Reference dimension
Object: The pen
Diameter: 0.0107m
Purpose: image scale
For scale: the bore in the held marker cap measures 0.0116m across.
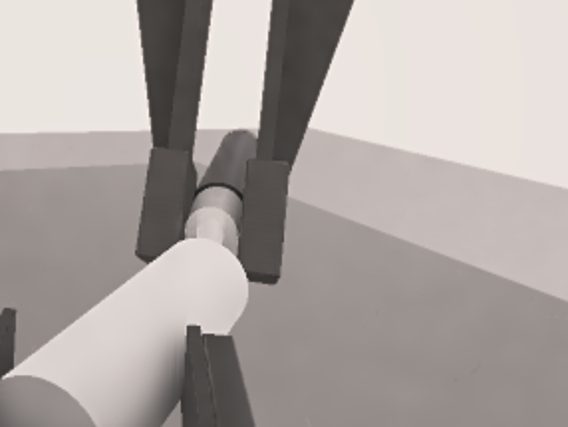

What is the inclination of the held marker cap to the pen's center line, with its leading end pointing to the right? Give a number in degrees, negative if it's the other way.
+11
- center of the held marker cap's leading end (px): (202, 283)
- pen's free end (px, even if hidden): (205, 248)
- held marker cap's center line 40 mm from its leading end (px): (70, 419)
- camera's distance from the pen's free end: 11.8 cm
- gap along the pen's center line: 16.4 mm
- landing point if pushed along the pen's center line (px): (213, 248)
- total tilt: 11°
